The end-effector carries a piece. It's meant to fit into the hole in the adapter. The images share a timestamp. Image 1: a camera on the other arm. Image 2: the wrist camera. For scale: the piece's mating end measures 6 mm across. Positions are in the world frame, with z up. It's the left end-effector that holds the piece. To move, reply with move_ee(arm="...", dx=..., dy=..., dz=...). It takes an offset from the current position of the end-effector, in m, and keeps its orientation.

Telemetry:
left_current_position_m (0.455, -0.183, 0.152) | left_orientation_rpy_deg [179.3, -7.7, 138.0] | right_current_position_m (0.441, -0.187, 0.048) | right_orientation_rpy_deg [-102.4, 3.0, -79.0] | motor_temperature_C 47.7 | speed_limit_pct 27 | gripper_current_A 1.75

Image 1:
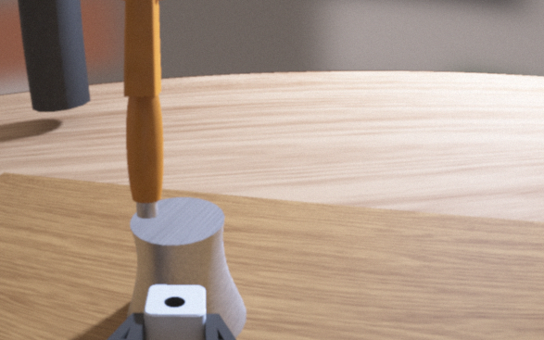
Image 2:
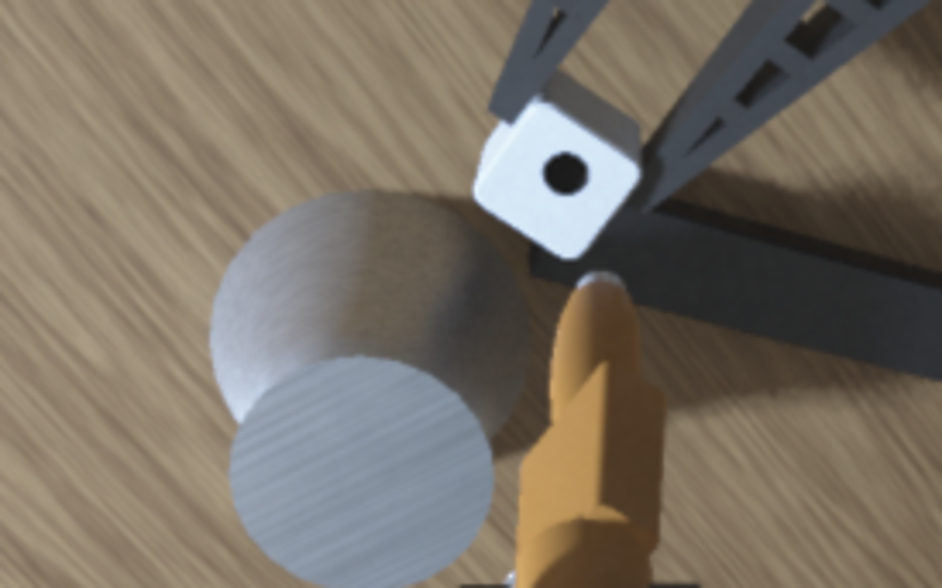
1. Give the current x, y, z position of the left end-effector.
(0.455, -0.183, 0.152)
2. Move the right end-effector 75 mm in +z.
move_ee(arm="right", dx=0.000, dy=0.000, dz=0.075)
